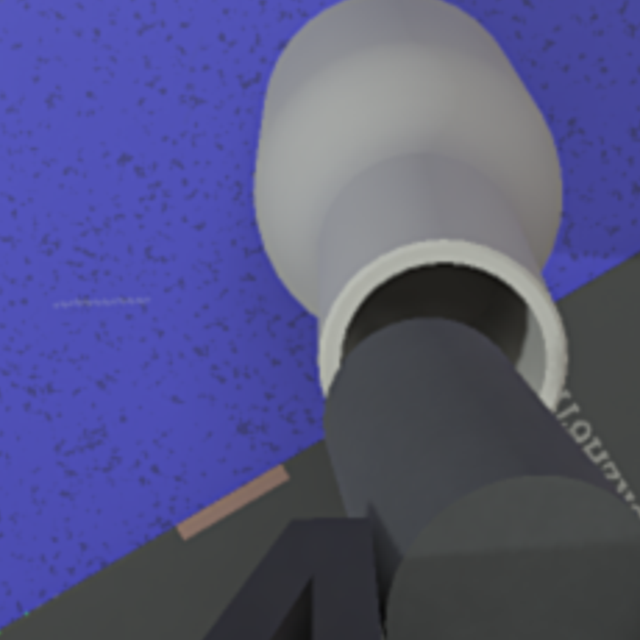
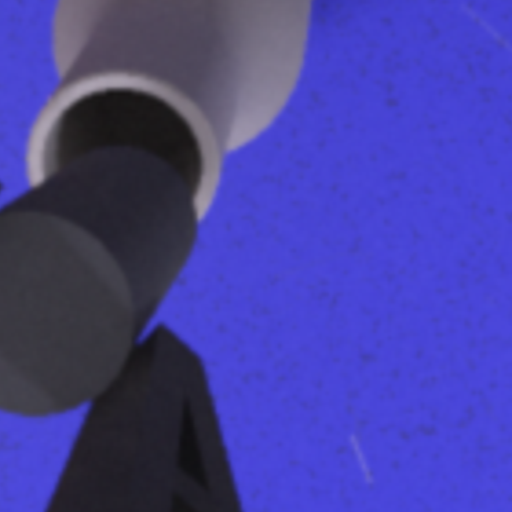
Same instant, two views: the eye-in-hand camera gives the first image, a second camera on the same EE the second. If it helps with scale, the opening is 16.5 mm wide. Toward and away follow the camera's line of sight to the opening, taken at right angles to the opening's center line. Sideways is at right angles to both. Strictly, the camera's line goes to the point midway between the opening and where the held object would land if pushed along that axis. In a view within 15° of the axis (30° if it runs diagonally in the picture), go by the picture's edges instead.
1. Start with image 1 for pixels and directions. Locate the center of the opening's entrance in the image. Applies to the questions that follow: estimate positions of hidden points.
(443, 361)

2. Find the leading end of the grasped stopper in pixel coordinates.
(423, 415)

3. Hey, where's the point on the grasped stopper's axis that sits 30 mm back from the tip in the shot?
(522, 599)

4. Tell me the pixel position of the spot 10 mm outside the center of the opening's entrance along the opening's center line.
(452, 405)

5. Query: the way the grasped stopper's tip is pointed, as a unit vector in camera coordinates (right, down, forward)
[-0.13, -0.17, 0.98]

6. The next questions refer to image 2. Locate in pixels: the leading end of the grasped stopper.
(121, 221)

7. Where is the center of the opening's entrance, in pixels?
(122, 164)

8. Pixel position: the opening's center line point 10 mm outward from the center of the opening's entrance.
(108, 195)

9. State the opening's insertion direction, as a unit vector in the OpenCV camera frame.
[-0.02, -0.27, 0.96]

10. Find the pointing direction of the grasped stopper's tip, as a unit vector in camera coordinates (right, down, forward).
[0.07, -0.17, 0.98]

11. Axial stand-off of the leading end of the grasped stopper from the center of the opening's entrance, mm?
13 mm

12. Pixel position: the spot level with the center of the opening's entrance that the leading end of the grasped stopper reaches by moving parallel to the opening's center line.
(138, 180)

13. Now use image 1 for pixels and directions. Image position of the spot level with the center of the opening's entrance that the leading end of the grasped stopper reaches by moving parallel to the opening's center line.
(414, 359)

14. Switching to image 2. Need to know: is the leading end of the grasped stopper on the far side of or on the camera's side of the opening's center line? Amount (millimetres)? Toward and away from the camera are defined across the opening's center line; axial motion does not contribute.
far side, 1 mm

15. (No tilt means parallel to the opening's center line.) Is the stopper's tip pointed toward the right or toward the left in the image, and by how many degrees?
Toward the right, 7°

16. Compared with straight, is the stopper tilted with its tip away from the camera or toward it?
It's tilted with its tip away from the camera.

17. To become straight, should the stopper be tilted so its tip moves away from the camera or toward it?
It should be tilted so its tip moves toward the camera.
